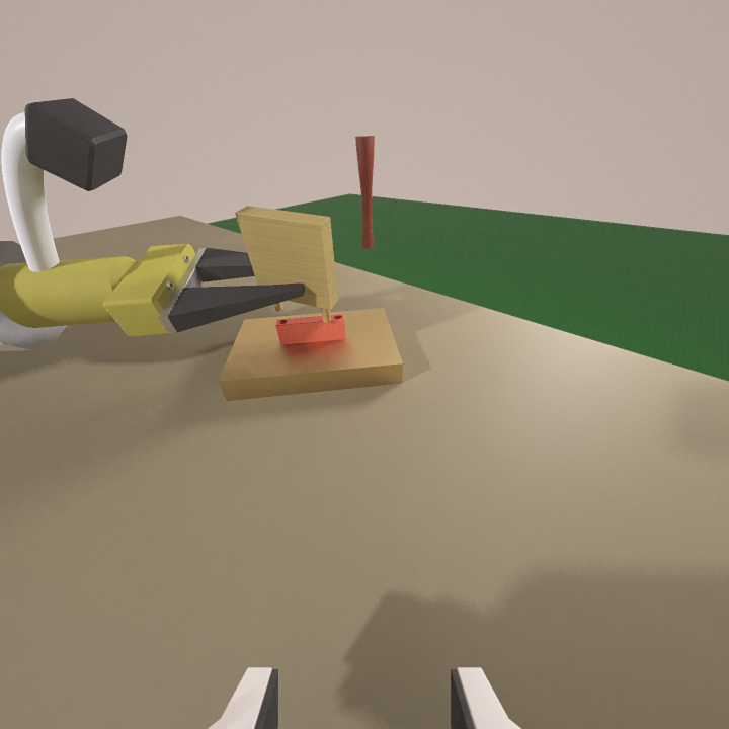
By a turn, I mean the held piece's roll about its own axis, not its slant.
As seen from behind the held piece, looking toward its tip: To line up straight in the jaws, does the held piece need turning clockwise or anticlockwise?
anticlockwise
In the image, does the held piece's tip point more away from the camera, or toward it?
away
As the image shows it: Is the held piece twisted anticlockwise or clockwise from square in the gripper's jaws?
clockwise
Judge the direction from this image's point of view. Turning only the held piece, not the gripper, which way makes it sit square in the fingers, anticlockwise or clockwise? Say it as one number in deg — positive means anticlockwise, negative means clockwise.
27
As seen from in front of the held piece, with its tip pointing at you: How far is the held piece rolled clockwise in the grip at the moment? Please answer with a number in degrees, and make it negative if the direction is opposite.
-27
